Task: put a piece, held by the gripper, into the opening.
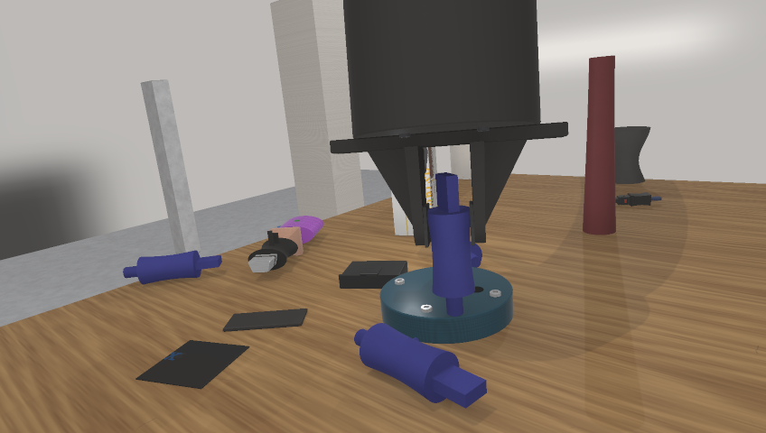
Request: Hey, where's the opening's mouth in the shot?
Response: [475, 289]

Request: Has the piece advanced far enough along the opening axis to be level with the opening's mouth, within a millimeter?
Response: Yes

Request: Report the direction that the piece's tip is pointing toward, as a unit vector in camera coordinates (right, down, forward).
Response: [0.09, 0.97, 0.22]

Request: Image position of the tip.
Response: [455, 313]

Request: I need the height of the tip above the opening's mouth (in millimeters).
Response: 0

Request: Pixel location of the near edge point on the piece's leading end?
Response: [455, 316]

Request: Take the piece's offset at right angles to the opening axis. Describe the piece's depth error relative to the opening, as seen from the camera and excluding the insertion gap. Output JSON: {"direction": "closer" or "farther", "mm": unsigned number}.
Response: {"direction": "closer", "mm": 28}

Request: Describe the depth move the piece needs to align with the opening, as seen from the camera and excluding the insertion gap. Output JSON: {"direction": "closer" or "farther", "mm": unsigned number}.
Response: {"direction": "farther", "mm": 28}

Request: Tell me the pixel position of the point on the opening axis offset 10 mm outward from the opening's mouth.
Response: [474, 271]
